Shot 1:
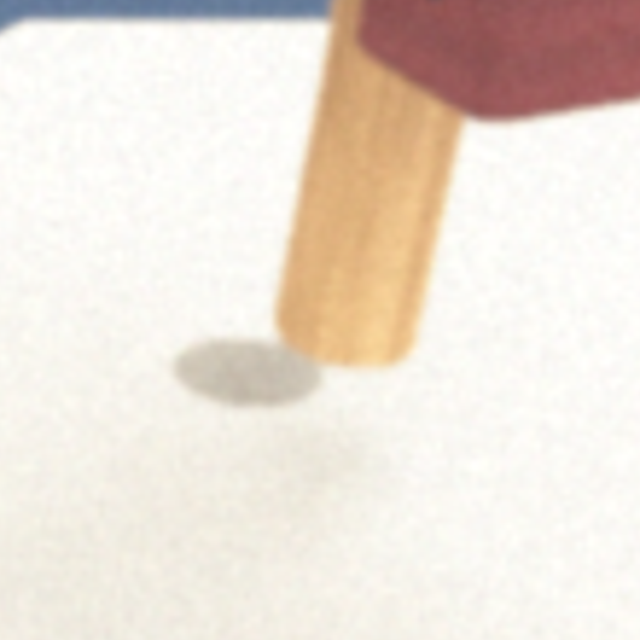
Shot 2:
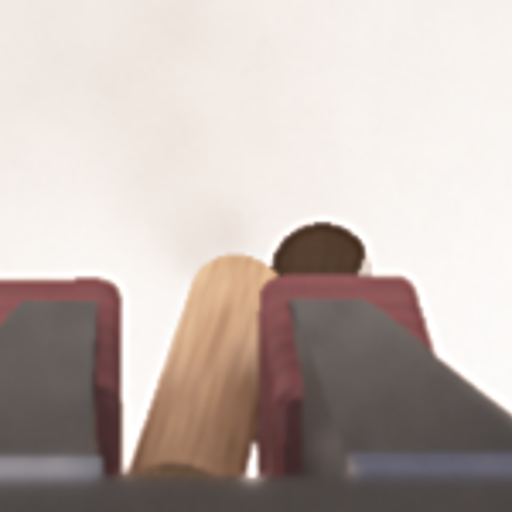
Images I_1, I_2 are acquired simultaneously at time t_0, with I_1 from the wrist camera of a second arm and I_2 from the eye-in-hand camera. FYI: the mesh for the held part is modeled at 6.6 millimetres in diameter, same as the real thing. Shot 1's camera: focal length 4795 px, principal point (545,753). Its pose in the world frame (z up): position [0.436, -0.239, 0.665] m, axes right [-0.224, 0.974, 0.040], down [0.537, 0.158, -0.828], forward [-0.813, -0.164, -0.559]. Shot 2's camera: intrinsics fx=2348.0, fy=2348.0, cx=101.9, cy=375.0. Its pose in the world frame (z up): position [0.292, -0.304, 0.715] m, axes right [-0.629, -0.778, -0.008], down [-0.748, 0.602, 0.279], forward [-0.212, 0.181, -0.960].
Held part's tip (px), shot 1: (345,328)
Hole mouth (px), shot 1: (248,371)
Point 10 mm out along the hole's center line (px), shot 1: (263,169)
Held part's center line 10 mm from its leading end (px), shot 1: (385,133)
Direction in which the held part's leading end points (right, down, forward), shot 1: [-0.20, 0.78, 0.59]
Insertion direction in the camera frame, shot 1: [-0.10, 0.85, 0.52]
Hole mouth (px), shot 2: (320,270)
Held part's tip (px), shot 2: (236,300)
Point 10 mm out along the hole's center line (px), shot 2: (332,317)
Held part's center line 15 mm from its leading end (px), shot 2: (213,381)
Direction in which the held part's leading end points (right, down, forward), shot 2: [0.15, -0.36, 0.92]
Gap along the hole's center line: 4.8 mm
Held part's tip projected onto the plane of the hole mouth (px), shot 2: (233,278)
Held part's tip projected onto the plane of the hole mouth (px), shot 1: (336,424)

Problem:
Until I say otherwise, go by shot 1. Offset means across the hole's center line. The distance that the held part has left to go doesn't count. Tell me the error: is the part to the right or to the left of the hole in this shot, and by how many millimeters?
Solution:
To the right, 4.1 millimeters

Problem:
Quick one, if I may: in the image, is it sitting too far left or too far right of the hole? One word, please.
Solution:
right

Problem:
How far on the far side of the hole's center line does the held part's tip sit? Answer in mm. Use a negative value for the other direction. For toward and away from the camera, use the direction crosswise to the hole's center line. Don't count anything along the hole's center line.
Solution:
-4.3

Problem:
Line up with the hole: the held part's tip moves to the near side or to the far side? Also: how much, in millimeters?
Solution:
4.3 mm to the far side

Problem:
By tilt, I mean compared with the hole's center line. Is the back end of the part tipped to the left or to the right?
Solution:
right

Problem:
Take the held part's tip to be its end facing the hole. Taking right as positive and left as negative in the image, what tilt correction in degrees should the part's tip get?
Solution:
6°

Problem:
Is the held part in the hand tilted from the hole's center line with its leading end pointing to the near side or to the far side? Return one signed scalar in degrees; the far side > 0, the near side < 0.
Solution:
5

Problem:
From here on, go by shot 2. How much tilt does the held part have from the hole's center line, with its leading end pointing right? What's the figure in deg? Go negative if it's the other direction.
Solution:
8

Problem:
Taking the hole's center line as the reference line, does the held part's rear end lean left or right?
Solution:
Left
